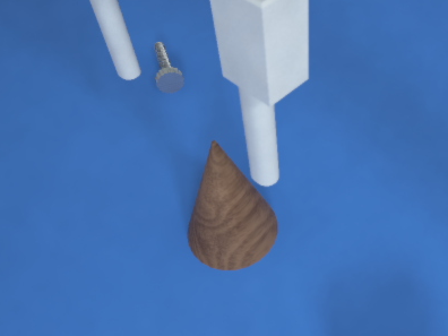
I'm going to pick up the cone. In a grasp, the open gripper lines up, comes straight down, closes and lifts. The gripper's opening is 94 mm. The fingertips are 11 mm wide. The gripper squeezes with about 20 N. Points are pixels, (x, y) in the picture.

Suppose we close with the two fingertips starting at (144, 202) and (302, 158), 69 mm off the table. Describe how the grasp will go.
It slips out as the fingers close.
